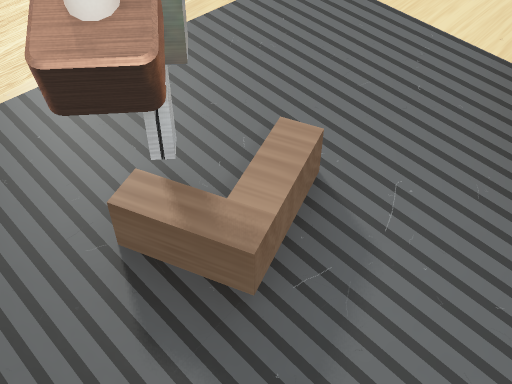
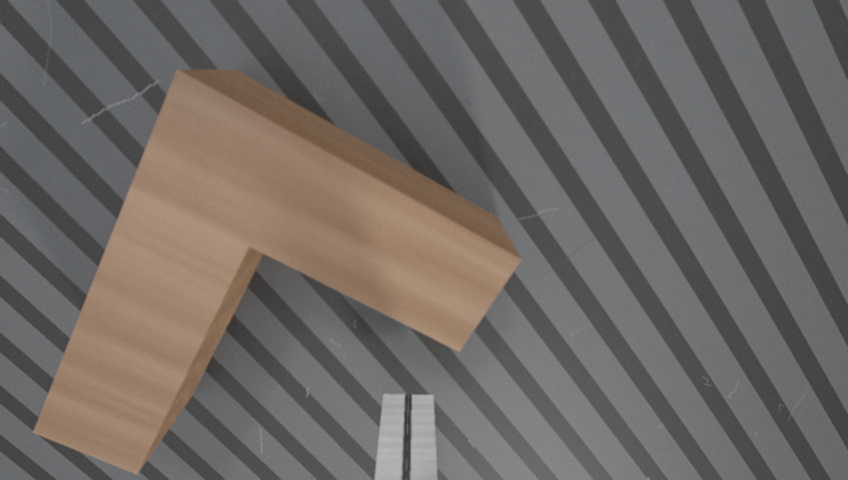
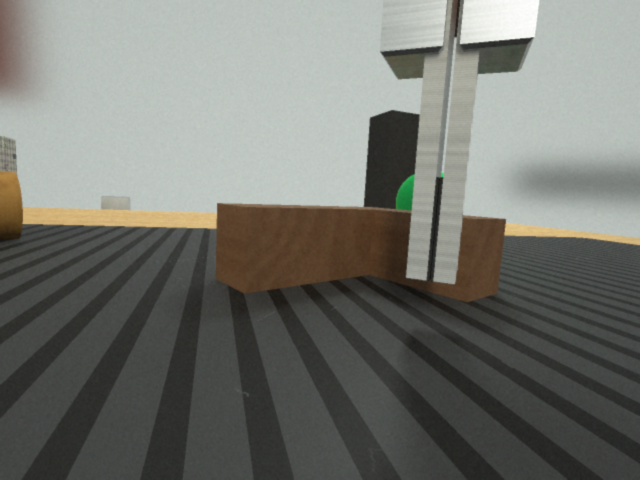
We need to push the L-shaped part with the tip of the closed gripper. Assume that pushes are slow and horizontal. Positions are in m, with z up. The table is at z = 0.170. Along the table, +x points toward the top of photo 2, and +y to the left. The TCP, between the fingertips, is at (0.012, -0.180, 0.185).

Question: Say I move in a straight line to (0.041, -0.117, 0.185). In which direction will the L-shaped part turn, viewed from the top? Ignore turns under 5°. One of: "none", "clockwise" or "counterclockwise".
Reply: clockwise
